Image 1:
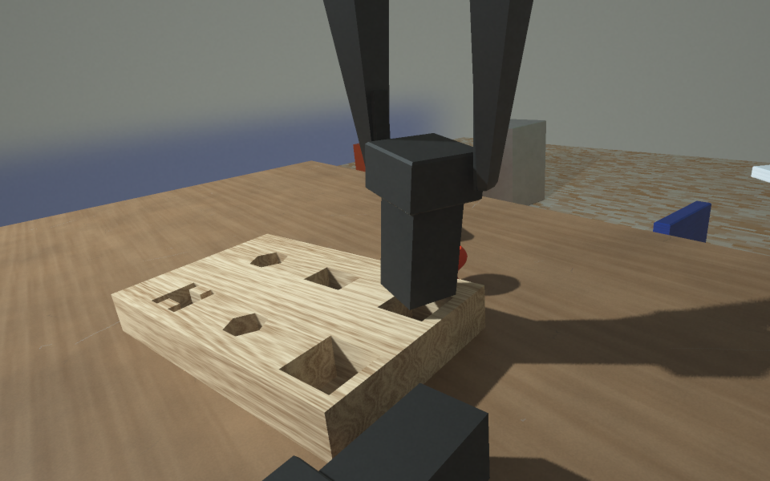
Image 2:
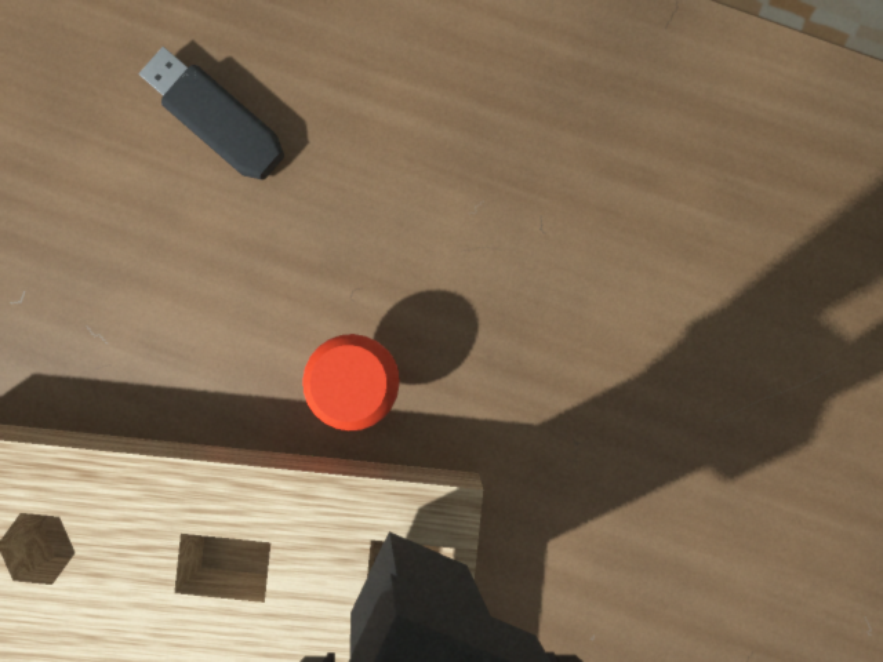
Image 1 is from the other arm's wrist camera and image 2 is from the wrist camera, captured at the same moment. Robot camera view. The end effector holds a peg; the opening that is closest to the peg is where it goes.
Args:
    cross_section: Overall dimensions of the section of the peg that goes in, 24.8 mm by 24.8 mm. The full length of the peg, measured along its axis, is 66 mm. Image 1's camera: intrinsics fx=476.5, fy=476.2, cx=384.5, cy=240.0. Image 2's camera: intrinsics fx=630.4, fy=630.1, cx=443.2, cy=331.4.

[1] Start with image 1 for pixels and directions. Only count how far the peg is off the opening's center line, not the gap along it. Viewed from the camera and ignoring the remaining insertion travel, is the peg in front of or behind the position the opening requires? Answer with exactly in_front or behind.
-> behind
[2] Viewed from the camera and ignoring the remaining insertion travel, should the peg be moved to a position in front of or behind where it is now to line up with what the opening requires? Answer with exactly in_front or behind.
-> in_front
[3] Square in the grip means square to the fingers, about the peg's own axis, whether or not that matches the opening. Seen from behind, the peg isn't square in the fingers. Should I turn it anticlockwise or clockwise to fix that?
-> anticlockwise
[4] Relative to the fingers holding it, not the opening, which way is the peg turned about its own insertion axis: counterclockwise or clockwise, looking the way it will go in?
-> Clockwise
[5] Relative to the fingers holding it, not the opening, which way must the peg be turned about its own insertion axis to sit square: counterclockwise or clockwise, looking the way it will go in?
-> Counterclockwise
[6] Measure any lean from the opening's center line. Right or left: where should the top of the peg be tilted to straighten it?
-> left
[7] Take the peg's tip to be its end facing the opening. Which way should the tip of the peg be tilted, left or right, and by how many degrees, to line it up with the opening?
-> Right, 6 degrees
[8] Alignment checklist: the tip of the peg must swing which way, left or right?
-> right
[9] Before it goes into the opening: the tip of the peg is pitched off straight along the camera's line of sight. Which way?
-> Away from the lens
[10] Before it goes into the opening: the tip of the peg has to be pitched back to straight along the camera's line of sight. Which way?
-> Toward the lens
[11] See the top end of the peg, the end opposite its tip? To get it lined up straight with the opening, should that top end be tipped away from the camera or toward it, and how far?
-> Away from the camera, 5 degrees.
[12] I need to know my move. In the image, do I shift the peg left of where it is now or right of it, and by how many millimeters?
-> Left of it, 1.4 mm
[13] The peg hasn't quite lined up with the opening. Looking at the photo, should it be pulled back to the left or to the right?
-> It should be pulled back to the left.
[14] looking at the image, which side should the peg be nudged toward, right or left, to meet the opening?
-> left
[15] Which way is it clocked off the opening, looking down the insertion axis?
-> Clockwise
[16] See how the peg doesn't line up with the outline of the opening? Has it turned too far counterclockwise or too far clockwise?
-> clockwise
